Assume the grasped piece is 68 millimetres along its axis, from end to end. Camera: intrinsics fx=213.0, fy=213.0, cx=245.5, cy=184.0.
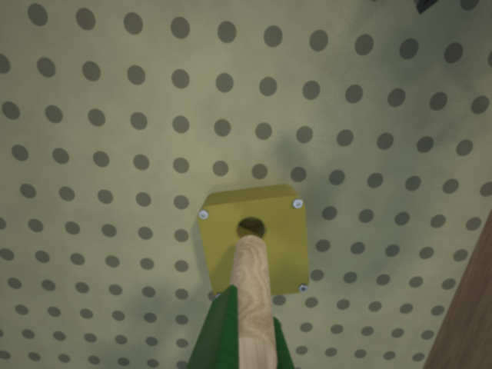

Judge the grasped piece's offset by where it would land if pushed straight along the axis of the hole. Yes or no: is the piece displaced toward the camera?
No
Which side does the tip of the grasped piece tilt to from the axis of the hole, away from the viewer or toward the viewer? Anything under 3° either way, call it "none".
none
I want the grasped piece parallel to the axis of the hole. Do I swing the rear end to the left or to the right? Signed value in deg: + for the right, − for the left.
2
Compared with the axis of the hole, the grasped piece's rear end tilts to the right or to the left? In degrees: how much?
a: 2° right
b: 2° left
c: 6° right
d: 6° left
b
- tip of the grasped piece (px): x=250, y=249
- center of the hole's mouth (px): x=250, y=231
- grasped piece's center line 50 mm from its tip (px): x=248, y=315
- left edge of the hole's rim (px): x=236, y=231
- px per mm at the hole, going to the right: 1.4
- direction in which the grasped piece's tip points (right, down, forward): [0.04, -0.25, 0.97]
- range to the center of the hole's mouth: 15.7 cm
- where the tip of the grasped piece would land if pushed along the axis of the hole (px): x=250, y=234
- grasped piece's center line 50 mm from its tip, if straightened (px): x=253, y=319
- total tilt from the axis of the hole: 3°
